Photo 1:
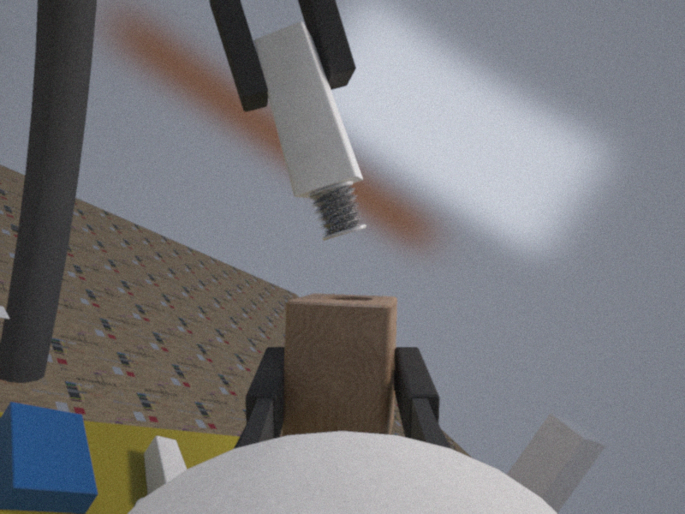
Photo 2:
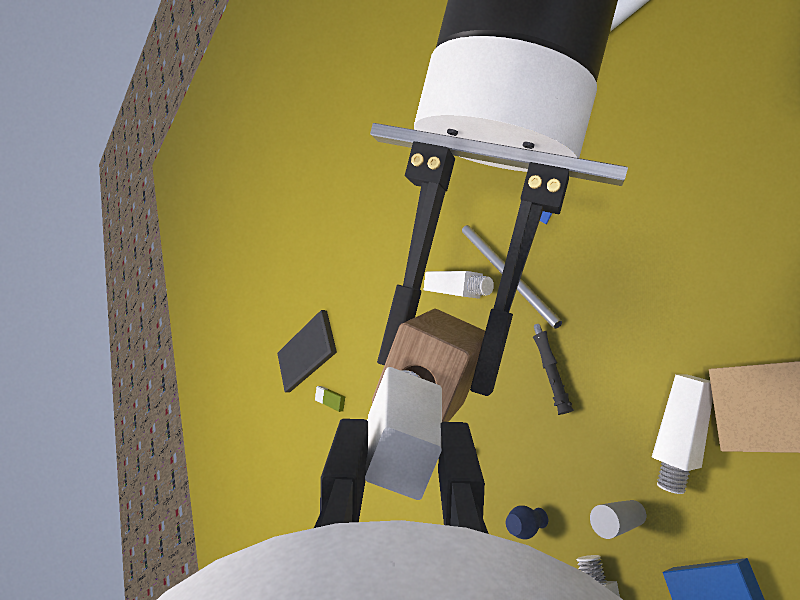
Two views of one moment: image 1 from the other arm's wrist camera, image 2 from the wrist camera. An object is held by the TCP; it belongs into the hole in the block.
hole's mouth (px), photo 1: (347, 298)
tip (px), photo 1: (344, 234)
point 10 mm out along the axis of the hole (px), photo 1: (348, 269)
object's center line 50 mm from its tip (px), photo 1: (299, 90)
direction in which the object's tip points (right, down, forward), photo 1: [0.30, 0.95, 0.05]
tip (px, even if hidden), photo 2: (405, 389)
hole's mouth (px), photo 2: (416, 384)
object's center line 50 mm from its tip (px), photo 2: (403, 439)
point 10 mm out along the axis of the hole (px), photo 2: (409, 391)
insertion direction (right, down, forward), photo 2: [0.35, -0.12, 0.93]
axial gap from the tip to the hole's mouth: 21.8 mm
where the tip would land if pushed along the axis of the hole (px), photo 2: (422, 375)
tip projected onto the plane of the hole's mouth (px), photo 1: (342, 299)
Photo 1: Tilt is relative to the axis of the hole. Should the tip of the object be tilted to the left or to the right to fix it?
The tip should be tilted to the left.
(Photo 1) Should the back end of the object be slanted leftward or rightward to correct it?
It should be slanted rightward.
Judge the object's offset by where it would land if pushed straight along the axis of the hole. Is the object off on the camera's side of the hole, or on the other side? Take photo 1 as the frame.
the camera's side
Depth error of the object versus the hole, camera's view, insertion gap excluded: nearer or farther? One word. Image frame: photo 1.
nearer
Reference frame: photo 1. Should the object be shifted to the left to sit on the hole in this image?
No
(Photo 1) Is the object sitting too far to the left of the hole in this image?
Yes
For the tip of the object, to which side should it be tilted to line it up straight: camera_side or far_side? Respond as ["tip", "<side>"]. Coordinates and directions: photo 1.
["tip", "camera_side"]
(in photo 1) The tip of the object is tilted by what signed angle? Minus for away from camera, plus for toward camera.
-3°
